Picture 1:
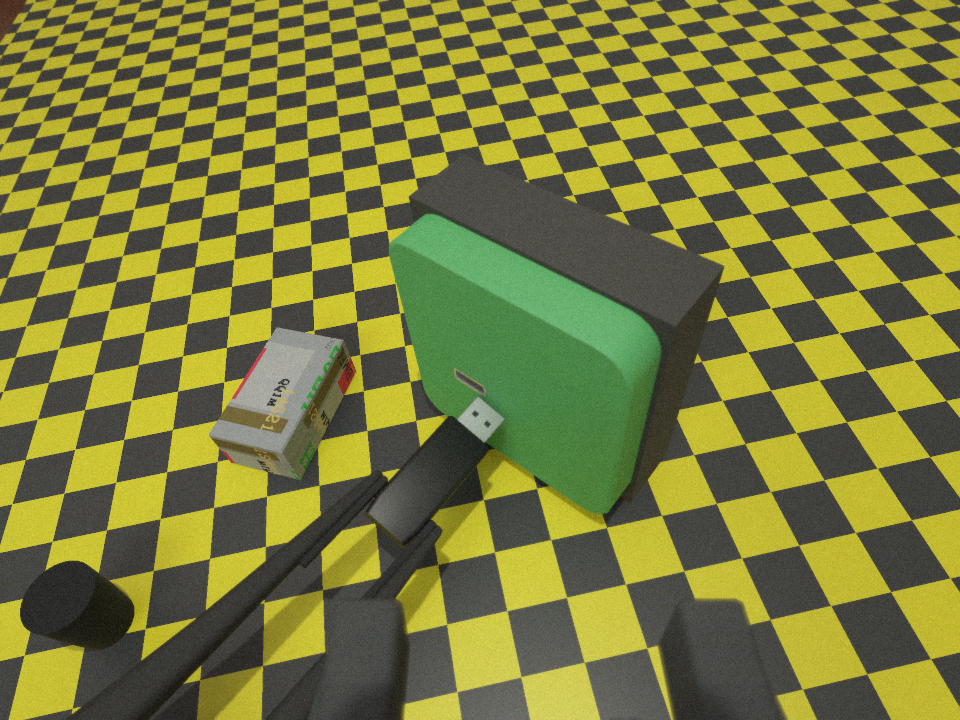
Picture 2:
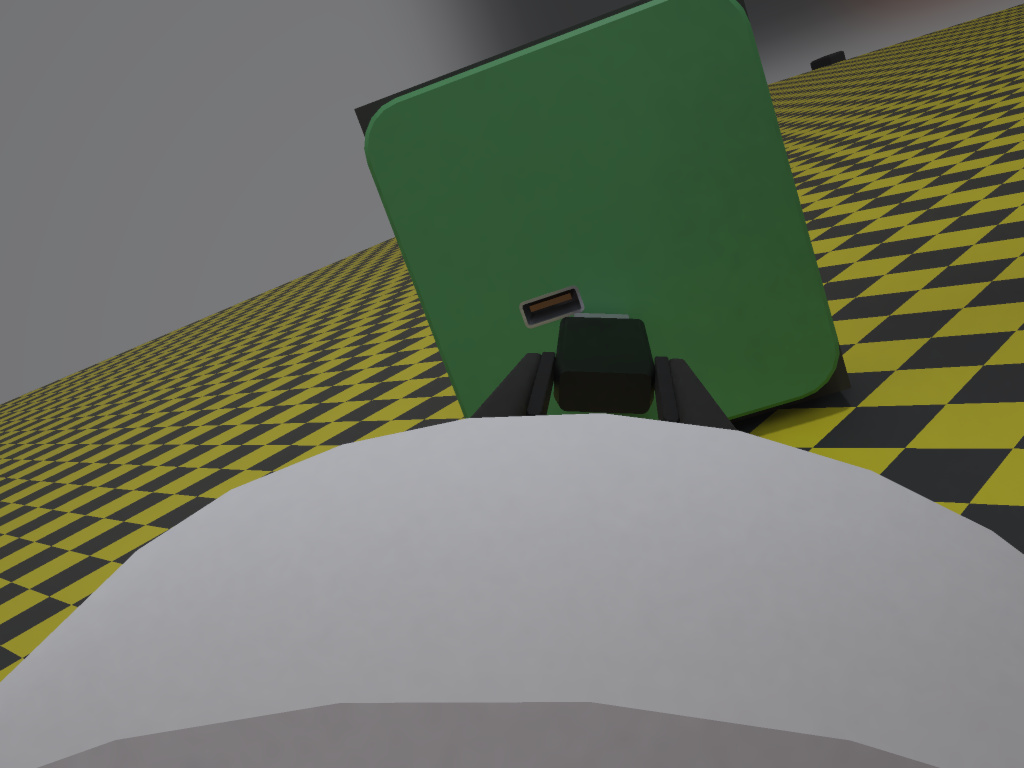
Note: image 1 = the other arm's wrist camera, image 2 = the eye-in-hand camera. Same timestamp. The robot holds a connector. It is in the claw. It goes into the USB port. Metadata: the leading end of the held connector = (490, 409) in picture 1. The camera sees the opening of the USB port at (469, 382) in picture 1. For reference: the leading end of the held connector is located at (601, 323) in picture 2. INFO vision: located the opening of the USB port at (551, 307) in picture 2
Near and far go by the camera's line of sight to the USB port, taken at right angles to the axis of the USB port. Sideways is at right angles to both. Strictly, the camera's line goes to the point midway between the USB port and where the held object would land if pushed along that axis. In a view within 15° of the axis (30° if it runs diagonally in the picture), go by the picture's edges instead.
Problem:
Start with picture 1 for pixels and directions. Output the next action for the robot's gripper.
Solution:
Twist the connector 20° counterclockwise, as seen from its rear end. Shift the connector 11.3 mm left and 1.8 mm to the near side. Then slide it straight in.
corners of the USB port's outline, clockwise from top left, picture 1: (455, 369), (483, 387), (484, 395), (456, 378)
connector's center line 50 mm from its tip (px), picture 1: (390, 522)
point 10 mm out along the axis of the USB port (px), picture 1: (450, 402)
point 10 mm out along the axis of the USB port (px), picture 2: (548, 317)
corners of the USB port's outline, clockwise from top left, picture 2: (521, 305), (574, 287), (581, 308), (528, 326)
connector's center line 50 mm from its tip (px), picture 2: (604, 387)
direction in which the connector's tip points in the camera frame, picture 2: [0.07, -0.28, 0.96]
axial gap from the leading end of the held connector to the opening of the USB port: 1.2 mm
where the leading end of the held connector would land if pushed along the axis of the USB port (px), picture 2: (601, 322)
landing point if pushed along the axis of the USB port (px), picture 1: (492, 407)
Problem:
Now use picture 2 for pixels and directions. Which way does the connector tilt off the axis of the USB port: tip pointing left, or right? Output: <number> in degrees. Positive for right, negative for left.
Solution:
-1
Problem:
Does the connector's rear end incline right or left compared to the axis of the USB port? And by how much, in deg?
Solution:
right, 1°
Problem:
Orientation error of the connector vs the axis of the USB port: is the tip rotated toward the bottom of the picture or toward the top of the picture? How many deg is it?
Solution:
0°
